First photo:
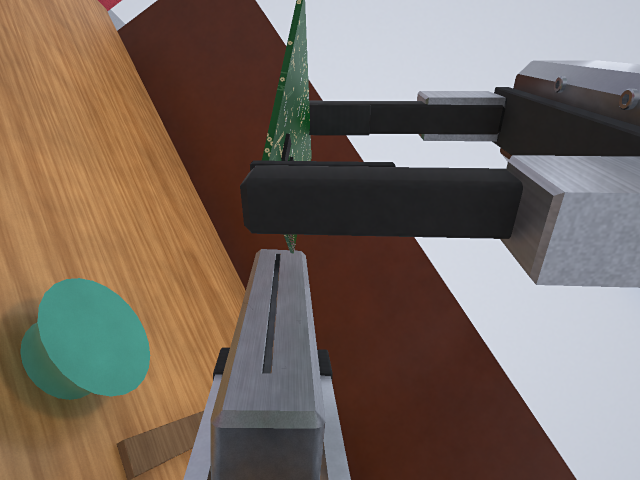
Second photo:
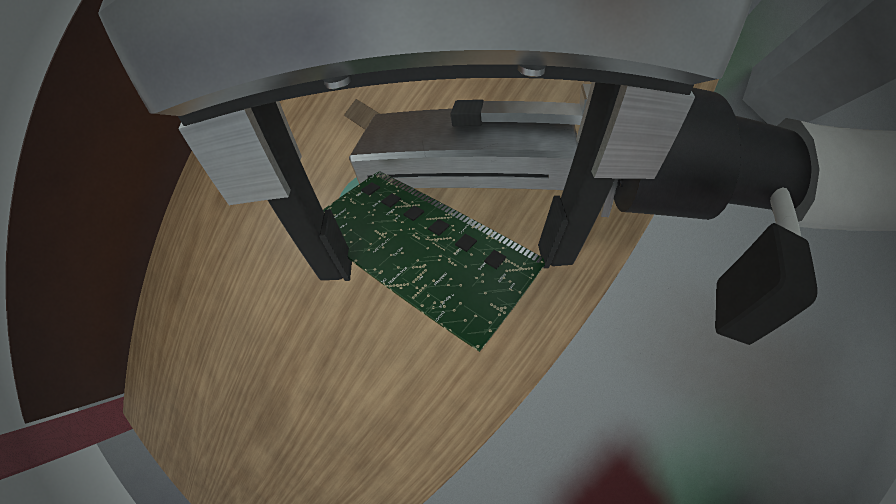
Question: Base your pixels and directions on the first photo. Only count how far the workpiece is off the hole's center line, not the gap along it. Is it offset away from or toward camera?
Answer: Toward
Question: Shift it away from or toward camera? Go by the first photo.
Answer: Away
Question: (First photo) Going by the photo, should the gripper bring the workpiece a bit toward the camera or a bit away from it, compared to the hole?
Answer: A bit away from the camera, 4 mm.
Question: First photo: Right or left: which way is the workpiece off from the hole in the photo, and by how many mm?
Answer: Right, 2 mm
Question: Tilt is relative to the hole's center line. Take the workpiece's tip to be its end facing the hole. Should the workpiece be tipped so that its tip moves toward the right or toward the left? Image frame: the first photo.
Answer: Its tip should move toward the right.
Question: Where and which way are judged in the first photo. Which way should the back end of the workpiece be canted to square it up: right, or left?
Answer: It should be canted left.
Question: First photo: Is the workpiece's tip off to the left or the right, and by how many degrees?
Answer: The left, 8°
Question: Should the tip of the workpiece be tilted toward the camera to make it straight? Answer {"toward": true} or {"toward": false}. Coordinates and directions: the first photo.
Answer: {"toward": false}
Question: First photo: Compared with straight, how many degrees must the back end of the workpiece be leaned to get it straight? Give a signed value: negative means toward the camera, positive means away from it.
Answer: -28°
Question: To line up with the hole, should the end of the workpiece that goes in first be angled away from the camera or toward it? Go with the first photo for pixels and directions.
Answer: away
